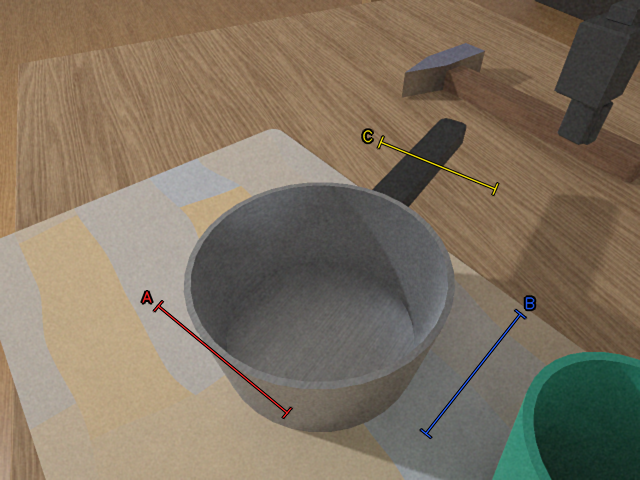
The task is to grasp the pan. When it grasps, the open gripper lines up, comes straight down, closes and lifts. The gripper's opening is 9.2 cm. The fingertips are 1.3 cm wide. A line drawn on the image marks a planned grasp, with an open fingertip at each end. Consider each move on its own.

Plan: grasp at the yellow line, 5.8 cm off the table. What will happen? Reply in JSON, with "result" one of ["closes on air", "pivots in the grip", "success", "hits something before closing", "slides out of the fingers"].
{"result": "pivots in the grip"}

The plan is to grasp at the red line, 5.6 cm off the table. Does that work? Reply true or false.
false
